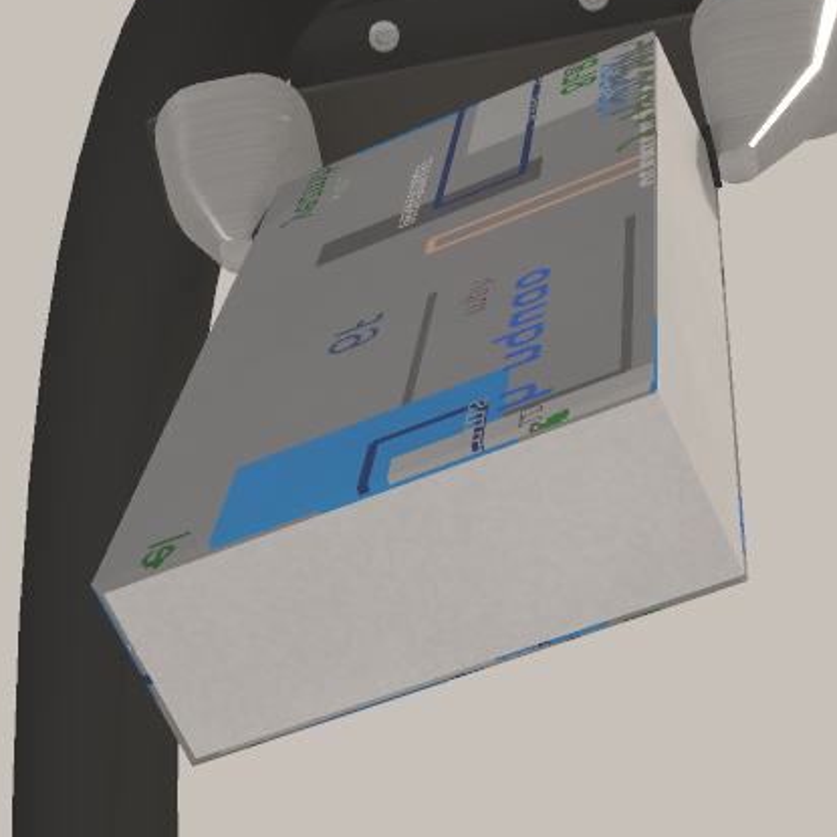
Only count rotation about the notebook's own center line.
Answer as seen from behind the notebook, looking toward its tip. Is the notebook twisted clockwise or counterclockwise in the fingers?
clockwise
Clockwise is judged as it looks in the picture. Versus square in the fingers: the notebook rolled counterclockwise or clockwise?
counterclockwise
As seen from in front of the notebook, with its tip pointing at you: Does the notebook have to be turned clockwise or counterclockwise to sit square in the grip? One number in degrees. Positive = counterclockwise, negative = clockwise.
-12.9
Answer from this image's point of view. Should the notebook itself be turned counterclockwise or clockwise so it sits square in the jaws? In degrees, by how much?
clockwise, 12.9°
